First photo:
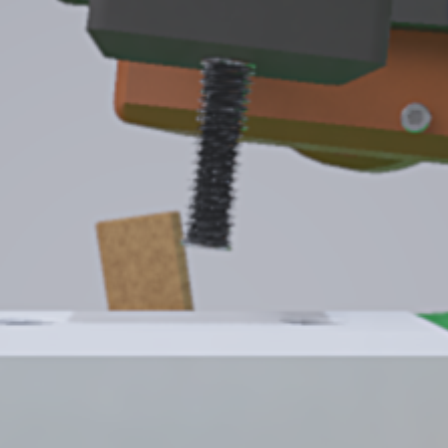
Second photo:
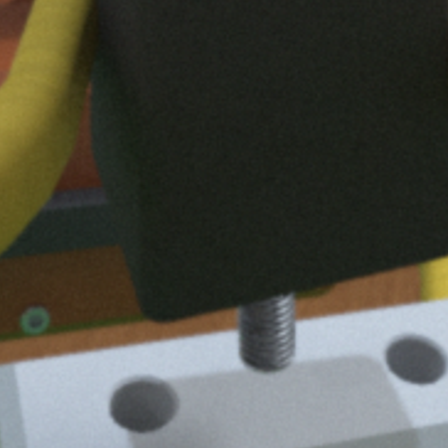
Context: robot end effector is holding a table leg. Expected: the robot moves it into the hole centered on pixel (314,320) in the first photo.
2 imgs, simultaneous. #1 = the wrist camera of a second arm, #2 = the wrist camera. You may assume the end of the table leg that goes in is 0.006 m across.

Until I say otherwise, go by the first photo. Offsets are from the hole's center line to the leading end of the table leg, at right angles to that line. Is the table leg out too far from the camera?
Yes
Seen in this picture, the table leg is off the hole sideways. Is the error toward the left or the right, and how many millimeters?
Toward the left, 12.0 mm
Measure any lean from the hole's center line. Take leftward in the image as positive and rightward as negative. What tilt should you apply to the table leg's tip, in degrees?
-7°
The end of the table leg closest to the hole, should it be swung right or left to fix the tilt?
It should be swung right.
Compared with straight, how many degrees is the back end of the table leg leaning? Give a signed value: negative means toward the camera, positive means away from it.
-2°
